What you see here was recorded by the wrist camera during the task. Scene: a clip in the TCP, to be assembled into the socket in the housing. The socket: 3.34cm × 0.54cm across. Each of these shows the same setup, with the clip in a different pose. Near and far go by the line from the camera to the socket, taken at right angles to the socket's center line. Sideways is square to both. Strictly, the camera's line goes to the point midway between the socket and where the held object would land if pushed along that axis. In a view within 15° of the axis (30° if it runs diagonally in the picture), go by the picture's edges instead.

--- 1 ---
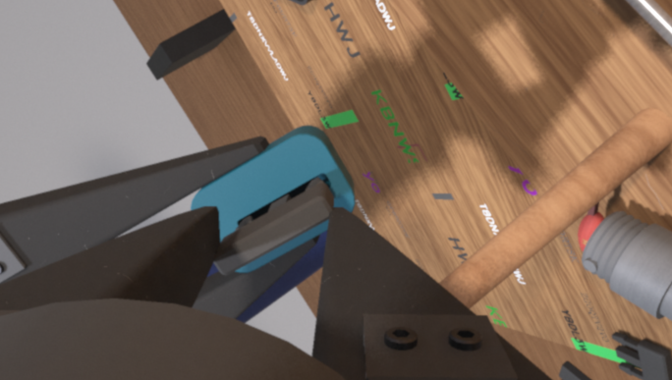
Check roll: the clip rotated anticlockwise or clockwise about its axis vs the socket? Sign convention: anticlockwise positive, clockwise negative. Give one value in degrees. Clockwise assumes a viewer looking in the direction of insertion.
0
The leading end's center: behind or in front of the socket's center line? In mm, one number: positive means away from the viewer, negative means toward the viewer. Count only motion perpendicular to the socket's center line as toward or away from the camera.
-0.1
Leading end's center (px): (283, 203)
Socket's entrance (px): (283, 204)
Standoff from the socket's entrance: 0.2 mm

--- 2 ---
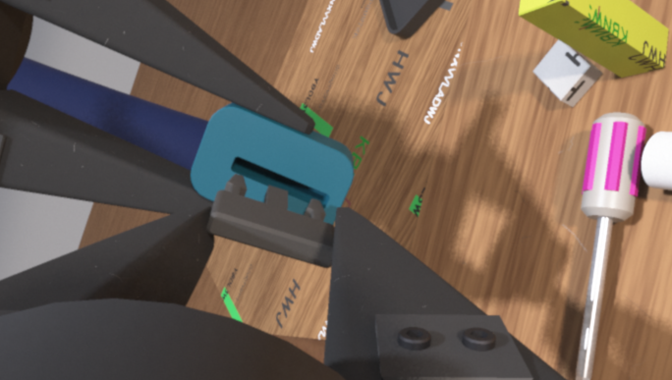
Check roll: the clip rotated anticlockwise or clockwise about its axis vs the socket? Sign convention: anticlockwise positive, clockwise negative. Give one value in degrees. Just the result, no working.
+2
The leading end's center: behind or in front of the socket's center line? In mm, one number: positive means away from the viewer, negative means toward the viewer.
+2.2
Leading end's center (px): (276, 192)
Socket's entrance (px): (280, 183)
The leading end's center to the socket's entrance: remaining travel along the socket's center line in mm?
Can't tell exactly from nearly end-on: about 0 to 15 mm. A side view would settle it.

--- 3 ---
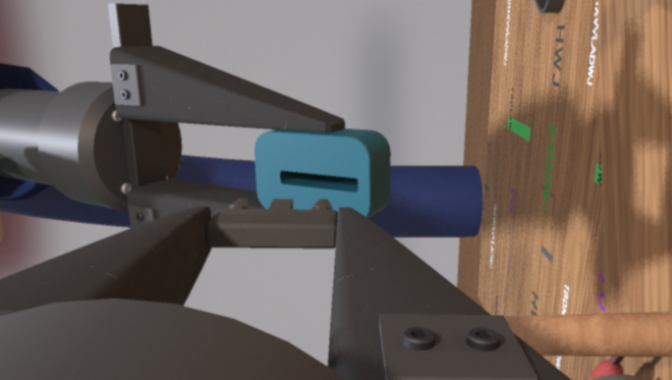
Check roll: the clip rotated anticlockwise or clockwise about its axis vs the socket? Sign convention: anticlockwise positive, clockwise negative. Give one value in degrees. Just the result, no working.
-1
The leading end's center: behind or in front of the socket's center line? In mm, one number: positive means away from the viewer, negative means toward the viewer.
-5.2
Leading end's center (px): (283, 204)
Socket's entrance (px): (317, 181)
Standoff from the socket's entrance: 31.8 mm

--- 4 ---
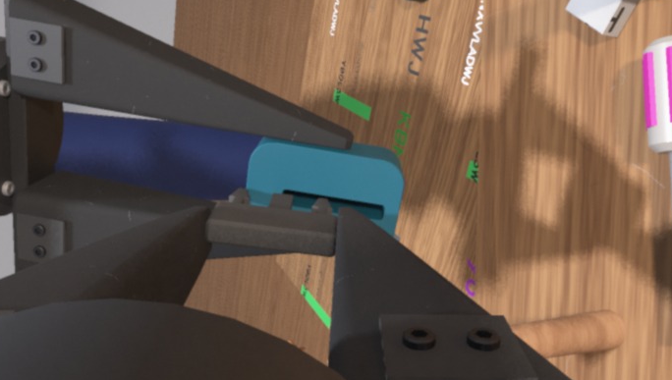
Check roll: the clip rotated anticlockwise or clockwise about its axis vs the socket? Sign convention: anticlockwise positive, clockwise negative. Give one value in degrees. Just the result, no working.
+2
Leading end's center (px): (282, 199)
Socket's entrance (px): (333, 204)
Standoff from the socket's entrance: 0.6 mm

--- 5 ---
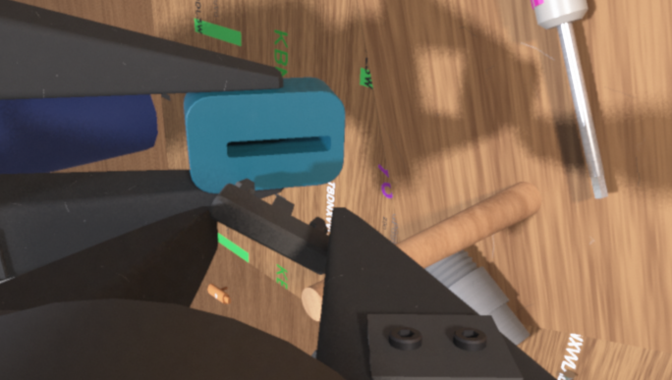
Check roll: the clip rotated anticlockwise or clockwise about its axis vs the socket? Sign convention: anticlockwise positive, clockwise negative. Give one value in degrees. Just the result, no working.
-29
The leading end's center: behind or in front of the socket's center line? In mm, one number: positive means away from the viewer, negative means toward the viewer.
+16.0
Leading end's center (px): (283, 204)
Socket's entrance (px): (279, 146)
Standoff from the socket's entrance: 6.9 mm
